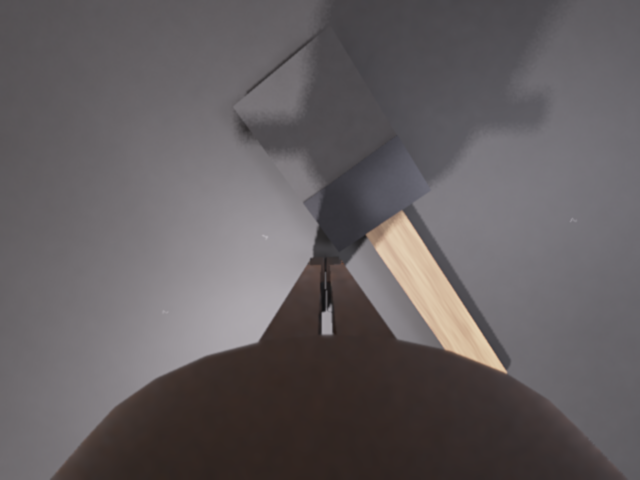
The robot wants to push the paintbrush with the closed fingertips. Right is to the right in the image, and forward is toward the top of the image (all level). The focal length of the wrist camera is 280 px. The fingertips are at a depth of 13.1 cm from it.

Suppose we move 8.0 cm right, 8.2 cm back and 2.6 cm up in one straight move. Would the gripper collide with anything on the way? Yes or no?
No

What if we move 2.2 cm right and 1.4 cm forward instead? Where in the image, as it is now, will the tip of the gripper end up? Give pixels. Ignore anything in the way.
[375, 240]
